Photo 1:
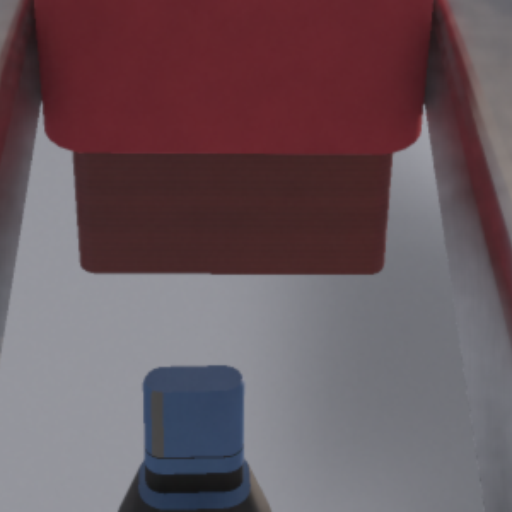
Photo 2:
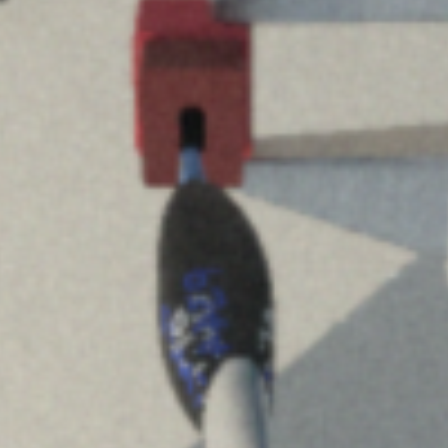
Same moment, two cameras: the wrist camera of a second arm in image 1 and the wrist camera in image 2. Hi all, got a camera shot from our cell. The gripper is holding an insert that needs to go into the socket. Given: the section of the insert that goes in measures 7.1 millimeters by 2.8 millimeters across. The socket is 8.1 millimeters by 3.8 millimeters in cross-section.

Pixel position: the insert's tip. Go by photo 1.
(193, 378)
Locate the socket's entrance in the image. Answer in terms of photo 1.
(232, 196)
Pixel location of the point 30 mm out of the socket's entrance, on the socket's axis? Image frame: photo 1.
(230, 501)
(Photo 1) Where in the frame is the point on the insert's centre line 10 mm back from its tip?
(194, 484)
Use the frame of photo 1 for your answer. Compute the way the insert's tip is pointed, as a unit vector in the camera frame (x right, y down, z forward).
[0.01, -0.87, -0.50]
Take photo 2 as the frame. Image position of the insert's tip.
(189, 172)
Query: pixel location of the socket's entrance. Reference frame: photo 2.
(192, 130)
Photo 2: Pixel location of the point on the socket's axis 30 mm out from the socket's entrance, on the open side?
(187, 242)
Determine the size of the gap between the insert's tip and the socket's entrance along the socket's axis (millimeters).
17 mm
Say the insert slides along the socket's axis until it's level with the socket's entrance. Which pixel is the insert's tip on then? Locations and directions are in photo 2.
(192, 113)
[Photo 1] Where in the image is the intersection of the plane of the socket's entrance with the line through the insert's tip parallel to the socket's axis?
(191, 197)
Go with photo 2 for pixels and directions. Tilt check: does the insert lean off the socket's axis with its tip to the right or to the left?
left
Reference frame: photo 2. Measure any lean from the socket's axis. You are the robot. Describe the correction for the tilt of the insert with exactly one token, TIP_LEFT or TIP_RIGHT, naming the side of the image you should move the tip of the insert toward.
TIP_RIGHT
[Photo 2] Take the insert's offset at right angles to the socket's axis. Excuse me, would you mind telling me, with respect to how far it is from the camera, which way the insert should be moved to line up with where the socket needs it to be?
Farther from the camera
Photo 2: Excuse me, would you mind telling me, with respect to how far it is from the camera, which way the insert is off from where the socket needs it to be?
Too near the camera
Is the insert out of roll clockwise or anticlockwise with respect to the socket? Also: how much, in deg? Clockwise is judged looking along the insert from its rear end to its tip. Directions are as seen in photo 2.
clockwise, 3°
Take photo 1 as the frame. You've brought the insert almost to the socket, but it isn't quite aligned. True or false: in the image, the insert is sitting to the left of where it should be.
True
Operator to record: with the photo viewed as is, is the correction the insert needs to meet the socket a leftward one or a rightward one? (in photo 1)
Rightward
